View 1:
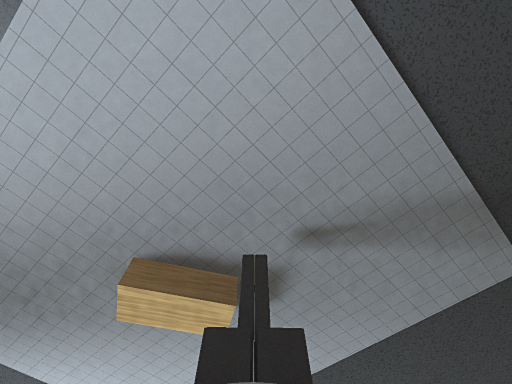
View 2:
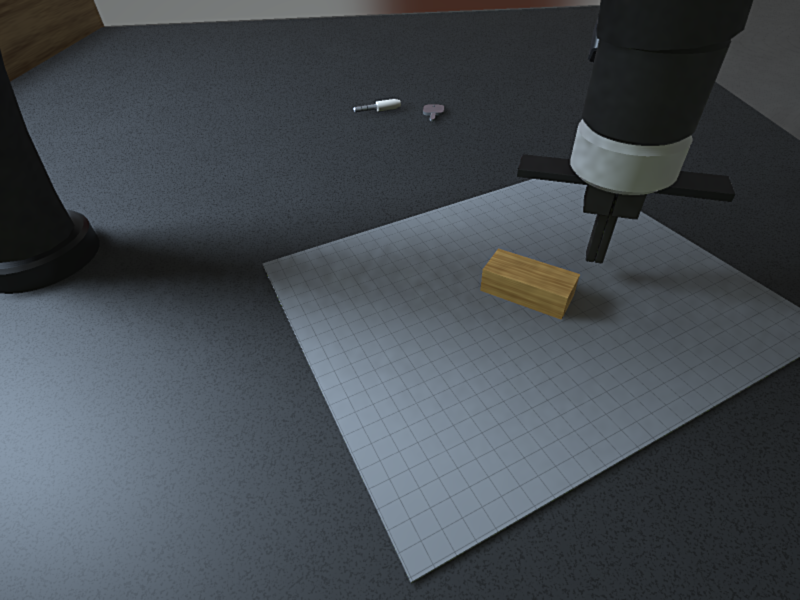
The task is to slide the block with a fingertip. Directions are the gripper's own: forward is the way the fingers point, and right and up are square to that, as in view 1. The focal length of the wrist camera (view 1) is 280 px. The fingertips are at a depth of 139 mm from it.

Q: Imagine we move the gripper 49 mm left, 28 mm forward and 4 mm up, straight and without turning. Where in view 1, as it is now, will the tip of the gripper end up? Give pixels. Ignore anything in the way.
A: (170, 222)

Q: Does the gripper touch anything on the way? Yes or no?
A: Yes

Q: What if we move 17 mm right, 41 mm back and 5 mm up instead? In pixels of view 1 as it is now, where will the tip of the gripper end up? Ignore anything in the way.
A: (302, 333)

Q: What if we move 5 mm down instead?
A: (254, 269)

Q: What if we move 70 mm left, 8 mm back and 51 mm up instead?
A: (72, 174)

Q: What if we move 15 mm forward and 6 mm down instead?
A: (254, 252)
